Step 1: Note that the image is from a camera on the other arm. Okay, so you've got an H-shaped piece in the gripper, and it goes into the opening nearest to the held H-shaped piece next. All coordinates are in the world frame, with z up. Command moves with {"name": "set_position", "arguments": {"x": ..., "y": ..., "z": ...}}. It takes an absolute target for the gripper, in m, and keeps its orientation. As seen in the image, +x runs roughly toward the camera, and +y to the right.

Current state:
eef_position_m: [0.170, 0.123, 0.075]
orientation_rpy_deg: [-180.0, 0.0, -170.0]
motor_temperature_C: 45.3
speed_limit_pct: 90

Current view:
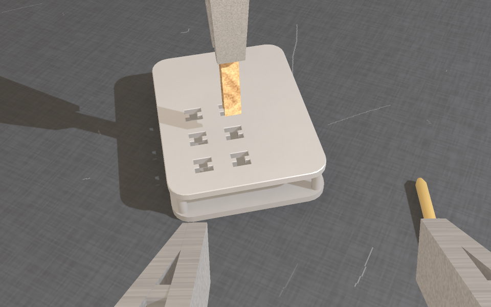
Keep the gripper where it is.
{"name": "set_position", "arguments": {"x": 0.170, "y": 0.123, "z": 0.075}}
